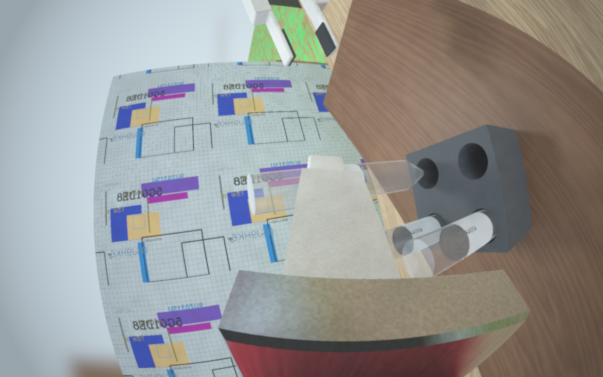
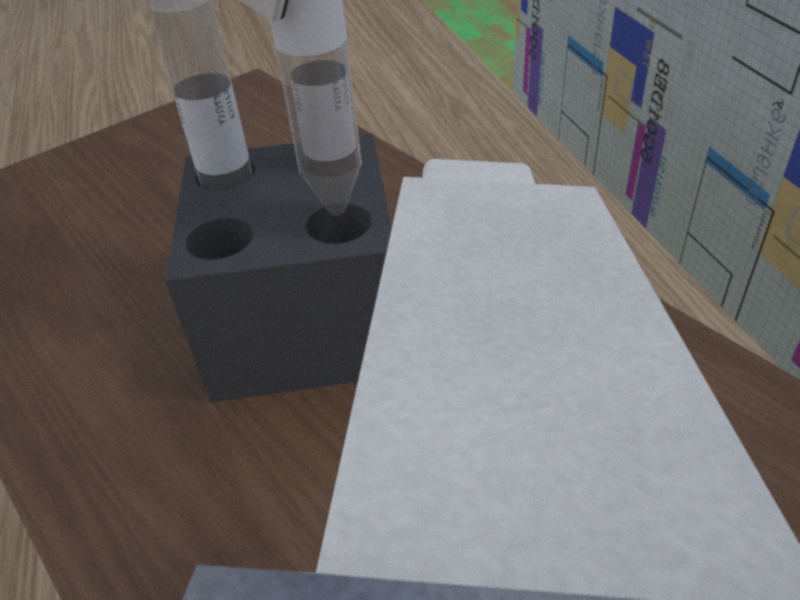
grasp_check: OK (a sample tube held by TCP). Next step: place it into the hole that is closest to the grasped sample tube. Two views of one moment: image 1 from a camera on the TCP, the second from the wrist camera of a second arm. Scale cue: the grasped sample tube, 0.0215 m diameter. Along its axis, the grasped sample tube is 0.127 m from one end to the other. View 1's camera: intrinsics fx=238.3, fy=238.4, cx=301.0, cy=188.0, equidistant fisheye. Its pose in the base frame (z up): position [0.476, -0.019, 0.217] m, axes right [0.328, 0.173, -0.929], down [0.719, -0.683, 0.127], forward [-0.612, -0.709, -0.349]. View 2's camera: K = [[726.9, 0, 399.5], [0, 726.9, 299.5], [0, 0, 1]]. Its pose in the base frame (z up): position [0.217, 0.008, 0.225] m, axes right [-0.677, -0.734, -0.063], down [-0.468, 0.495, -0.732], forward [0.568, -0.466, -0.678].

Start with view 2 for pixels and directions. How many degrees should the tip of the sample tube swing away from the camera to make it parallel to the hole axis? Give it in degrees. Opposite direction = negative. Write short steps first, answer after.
If it were straight, the sample tube would be seen about 55° from end-on
It's seen about 54° from end-on
Its back end leans 55 - 54 = 1° closer to the camera, so its tip points farther from the camera
So: -1
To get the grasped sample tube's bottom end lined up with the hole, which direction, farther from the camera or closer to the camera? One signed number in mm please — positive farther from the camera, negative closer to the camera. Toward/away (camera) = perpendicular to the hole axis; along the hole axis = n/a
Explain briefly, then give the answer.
View 2: tip at (337, 211), hole at (338, 222)
View 1: tip at (421, 173), hole at (426, 173)
Let g be the gap along the axis, d the offset away from view 2's camera, and s the offset to the right in view 2
s ≈ 0.2 mm
In view 2 it looks 4.3 mm out along the axis: 0.81 g + 0.59 d = 4.3
In view 1 it looks -1.0 mm across the axis (down is positive): 0.99 d + 0.1 s = -1.0
Solving: g = 6.1 mm, d = -1.0 mm
So: 1.0
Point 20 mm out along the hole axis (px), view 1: (409, 176)
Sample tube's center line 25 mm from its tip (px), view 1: (399, 175)
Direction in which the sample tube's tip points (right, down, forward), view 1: [0.93, -0.12, 0.35]
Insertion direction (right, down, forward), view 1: [0.93, -0.13, 0.35]
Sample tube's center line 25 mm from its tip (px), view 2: (327, 151)
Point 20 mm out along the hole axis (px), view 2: (331, 176)
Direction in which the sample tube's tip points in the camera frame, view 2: [0.07, 0.73, 0.68]
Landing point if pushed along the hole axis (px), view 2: (339, 224)
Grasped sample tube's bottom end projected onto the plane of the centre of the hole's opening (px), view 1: (426, 172)
